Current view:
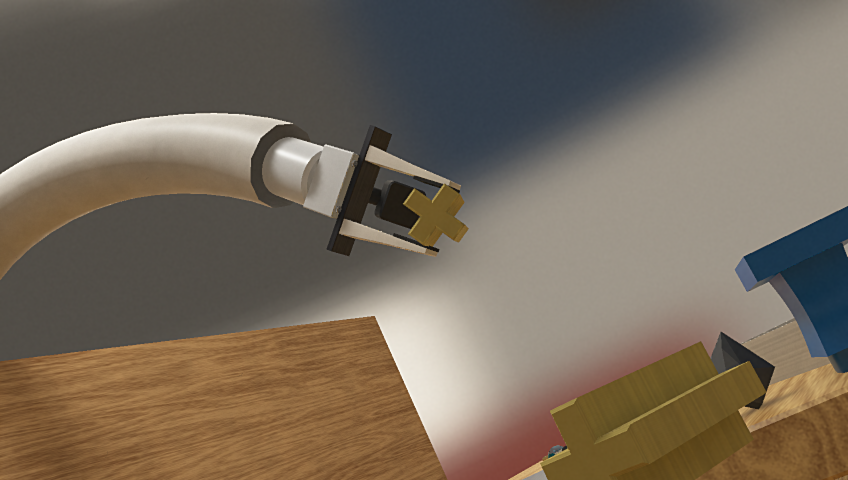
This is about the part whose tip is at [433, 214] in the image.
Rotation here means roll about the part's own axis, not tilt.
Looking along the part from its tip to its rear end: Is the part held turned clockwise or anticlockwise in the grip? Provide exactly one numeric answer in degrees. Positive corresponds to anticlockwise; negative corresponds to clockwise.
-16
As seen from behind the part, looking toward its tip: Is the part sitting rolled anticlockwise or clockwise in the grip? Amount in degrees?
16° anticlockwise
